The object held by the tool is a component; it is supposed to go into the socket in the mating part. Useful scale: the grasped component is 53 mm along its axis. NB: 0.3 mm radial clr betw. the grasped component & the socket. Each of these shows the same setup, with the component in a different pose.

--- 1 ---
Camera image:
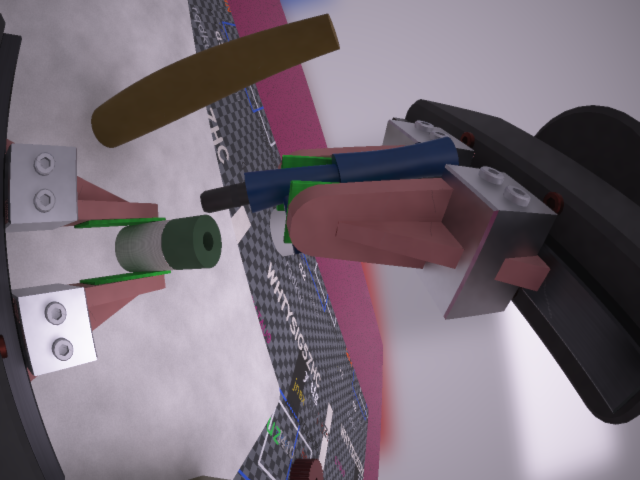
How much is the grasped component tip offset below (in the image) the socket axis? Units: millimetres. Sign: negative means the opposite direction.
-8.6
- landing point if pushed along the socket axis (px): (156, 210)
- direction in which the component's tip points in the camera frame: [-0.97, 0.21, -0.09]

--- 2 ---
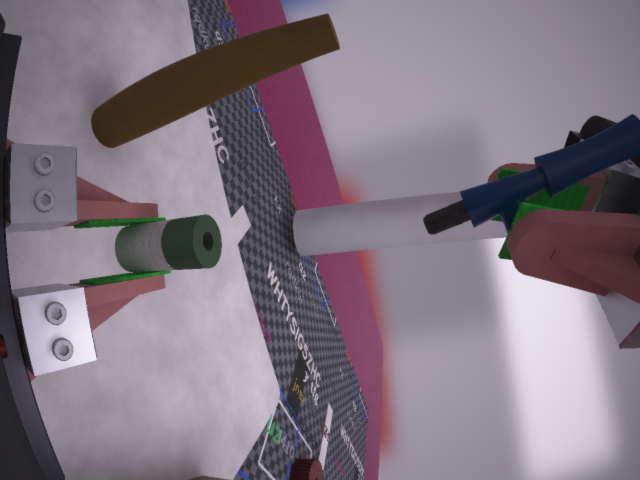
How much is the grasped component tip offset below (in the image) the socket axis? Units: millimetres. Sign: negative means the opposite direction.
1.3
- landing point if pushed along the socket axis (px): (200, 246)
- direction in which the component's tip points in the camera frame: [-0.82, 0.36, 0.44]
